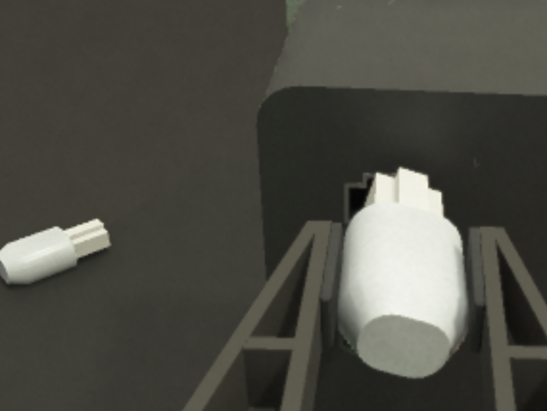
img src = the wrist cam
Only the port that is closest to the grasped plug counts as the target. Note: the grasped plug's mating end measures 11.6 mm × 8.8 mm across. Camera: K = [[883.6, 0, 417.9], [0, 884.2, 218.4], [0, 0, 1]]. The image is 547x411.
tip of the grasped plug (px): (402, 197)
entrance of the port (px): (381, 204)
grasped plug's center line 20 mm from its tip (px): (403, 261)
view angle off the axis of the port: 31°
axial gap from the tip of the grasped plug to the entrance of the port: 5.4 mm
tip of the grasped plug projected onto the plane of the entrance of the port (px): (403, 182)

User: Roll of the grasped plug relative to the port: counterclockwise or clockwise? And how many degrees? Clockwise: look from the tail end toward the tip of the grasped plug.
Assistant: 17° clockwise

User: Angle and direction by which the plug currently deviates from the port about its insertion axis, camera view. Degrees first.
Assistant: 17° clockwise

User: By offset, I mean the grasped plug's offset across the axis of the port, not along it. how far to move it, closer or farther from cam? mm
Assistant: farther, 4.9 mm

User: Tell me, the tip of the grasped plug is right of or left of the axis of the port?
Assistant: right

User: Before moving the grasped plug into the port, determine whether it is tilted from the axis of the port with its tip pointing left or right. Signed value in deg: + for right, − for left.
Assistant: -1

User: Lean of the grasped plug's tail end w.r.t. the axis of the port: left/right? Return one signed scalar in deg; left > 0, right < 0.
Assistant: -1

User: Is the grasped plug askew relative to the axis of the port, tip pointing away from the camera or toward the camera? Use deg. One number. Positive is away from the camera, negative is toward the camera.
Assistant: 1
